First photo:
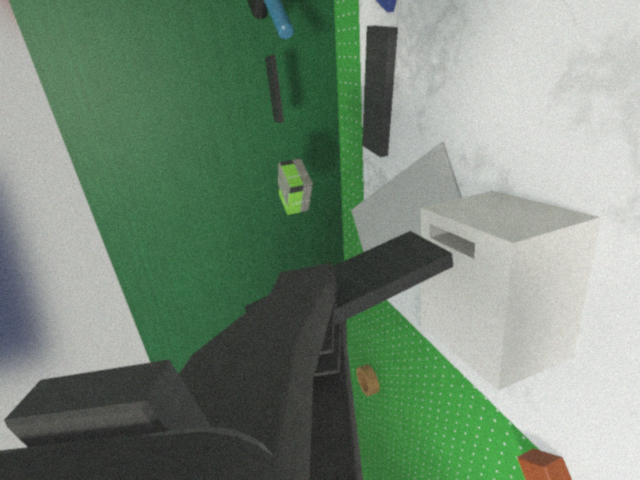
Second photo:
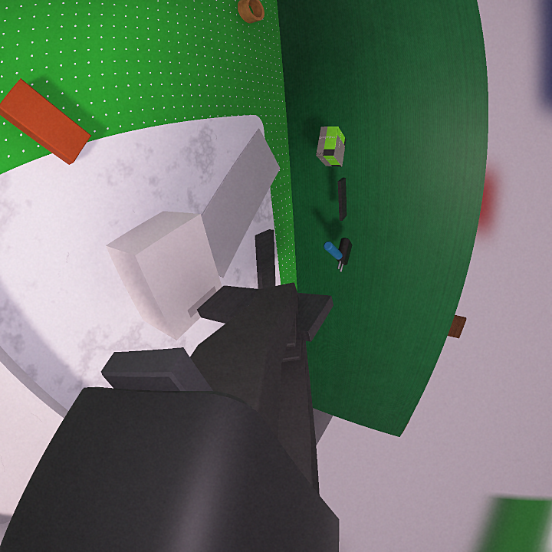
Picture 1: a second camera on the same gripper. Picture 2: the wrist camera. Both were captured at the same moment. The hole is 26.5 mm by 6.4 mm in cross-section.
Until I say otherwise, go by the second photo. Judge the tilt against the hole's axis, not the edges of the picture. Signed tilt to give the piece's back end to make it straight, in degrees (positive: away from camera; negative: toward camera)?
+8°

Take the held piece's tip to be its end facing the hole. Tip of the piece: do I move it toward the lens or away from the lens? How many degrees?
Toward the lens, 8°
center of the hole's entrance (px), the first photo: x=450, y=240
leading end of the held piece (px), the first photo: x=430, y=247
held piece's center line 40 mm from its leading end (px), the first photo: x=342, y=289
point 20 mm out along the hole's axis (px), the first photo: x=407, y=252
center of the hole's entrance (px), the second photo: x=202, y=301
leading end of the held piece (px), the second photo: x=212, y=300
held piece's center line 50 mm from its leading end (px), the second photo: x=277, y=311
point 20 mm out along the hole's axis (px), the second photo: x=225, y=310
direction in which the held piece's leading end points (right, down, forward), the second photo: [-0.82, -0.03, 0.57]
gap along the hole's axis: 7.8 mm
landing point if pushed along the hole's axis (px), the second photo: x=203, y=297
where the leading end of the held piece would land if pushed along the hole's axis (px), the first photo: x=447, y=242
